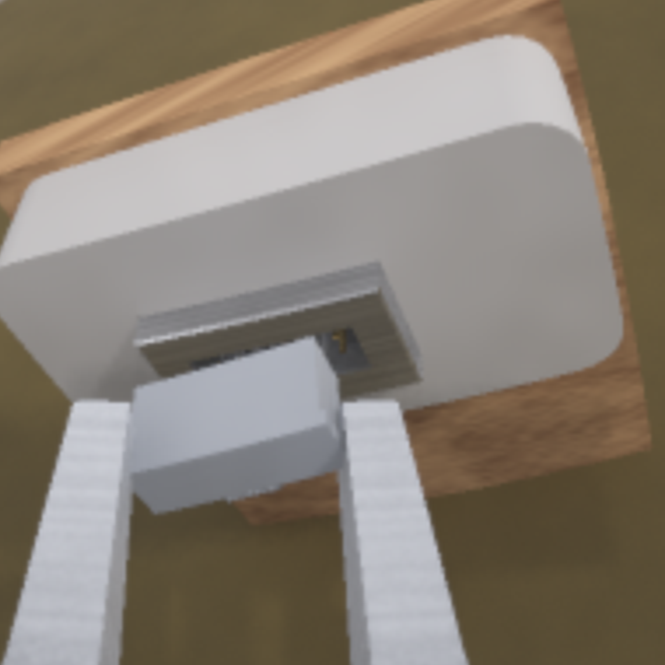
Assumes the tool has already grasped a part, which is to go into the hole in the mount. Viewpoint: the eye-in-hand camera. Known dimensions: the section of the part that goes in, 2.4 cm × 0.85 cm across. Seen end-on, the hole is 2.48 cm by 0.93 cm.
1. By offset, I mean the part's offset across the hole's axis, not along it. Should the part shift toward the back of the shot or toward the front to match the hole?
Toward the back
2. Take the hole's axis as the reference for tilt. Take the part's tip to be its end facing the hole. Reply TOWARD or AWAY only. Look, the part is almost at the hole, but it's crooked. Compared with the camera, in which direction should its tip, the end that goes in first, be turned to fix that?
TOWARD
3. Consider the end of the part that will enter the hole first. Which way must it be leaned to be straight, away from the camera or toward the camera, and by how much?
Toward the camera, 3°
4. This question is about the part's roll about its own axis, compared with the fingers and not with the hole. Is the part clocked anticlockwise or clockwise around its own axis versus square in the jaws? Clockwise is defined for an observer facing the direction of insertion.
Anticlockwise
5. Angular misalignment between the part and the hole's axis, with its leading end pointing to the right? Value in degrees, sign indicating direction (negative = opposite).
-6
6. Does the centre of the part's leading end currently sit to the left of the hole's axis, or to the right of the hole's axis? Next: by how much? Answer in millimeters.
Left, 5.6 mm
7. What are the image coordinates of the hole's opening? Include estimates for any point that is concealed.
(279, 365)
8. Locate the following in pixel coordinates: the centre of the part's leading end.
(235, 382)
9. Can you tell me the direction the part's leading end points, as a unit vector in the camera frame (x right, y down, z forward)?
[0.01, -0.56, 0.83]
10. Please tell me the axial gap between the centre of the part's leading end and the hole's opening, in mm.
11.6 mm
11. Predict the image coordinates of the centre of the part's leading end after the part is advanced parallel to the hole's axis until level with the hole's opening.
(244, 315)
